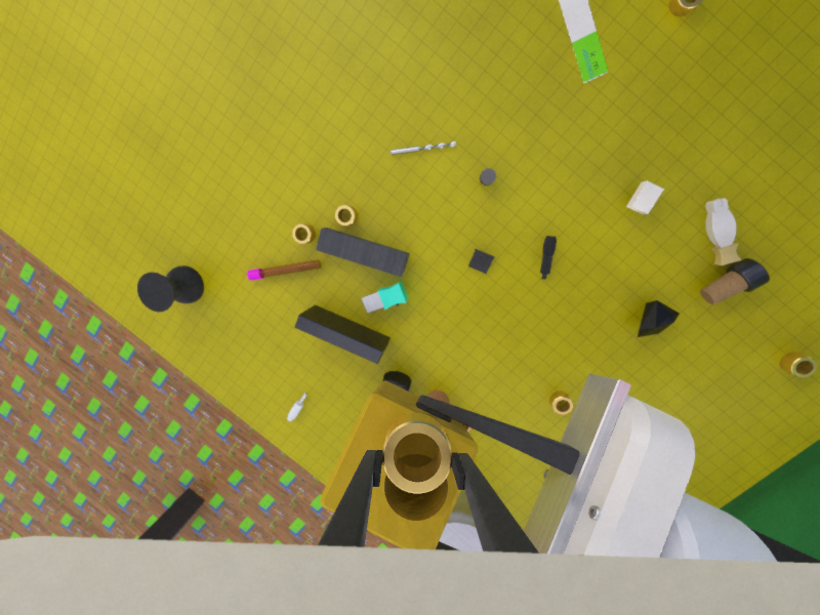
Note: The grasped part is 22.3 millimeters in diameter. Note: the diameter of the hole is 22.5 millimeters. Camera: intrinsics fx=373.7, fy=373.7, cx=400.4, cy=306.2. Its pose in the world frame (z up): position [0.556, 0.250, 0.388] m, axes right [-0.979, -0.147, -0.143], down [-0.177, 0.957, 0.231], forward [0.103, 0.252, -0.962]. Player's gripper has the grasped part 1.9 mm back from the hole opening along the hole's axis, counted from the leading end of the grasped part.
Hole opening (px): (415, 487)
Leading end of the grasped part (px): (416, 445)
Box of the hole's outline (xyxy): [384, 454, 447, 520]
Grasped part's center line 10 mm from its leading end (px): (417, 453)
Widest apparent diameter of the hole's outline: 67 px
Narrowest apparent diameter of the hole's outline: 63 px
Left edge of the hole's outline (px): (384, 488)
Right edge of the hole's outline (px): (447, 486)
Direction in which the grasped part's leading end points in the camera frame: [0.02, 0.10, 0.99]
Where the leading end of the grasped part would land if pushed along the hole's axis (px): (416, 443)
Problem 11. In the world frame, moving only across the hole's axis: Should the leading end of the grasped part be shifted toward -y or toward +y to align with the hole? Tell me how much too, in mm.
13.6 mm +y
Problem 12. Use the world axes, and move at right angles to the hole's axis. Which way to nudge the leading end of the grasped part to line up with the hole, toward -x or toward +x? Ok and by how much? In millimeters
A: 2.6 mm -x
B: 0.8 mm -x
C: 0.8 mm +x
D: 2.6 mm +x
A
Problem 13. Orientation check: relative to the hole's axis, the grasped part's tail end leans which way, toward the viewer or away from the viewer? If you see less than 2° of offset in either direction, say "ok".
ok
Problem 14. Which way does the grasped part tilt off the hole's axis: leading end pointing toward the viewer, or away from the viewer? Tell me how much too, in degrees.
1° toward
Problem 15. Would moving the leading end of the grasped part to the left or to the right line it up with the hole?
Left
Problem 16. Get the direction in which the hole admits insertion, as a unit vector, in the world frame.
[0.05, 0.36, -0.93]
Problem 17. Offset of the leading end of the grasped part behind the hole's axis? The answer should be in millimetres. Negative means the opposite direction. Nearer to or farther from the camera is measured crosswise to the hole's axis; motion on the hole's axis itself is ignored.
-14.7
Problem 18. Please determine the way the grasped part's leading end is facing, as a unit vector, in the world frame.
[0.06, 0.34, -0.94]
